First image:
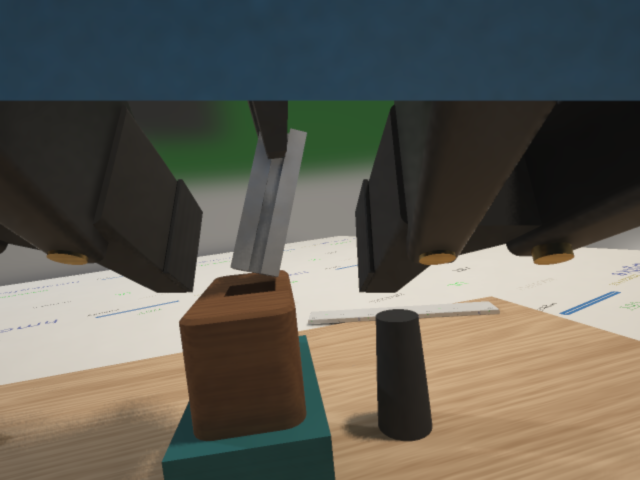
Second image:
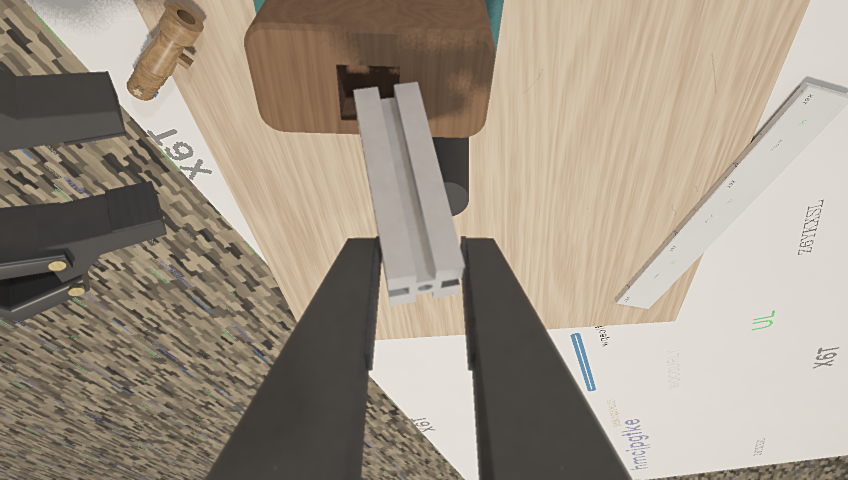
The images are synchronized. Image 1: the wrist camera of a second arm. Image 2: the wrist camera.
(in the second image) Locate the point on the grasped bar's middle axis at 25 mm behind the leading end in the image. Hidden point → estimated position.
(400,170)
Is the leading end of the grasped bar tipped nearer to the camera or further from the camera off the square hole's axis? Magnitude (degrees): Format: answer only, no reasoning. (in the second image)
nearer, 16°
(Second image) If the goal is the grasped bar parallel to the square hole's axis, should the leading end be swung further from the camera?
yes
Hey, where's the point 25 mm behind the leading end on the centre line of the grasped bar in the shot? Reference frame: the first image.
(266,217)
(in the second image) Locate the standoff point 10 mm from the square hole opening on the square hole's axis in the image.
(366,110)
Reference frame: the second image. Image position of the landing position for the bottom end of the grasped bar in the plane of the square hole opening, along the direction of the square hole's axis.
(387,99)
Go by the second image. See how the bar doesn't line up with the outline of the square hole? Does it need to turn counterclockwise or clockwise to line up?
clockwise
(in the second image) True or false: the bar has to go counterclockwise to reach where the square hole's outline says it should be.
False.
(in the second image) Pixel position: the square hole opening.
(369,94)
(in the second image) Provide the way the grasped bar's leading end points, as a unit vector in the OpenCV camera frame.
[-0.20, -0.88, 0.44]
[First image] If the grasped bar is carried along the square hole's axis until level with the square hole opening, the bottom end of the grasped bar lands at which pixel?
(256,284)
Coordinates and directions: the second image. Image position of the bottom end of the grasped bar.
(386,108)
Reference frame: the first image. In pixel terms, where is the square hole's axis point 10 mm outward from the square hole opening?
(248,264)
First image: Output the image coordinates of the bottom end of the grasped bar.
(254,272)
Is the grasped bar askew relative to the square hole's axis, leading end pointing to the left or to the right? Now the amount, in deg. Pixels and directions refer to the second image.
left, 14°
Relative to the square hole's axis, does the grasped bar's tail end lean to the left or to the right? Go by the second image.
right
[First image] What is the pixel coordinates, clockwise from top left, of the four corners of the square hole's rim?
(229,285), (275,280), (275,290), (223,296)
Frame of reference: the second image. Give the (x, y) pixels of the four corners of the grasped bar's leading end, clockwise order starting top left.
(353,90), (417,81), (416,124), (359,131)
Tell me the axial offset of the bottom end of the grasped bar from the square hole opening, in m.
0.0054 m
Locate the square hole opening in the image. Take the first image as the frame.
(251,288)
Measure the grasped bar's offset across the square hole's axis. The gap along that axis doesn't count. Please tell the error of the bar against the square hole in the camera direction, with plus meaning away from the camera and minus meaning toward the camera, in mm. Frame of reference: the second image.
+0.8 mm
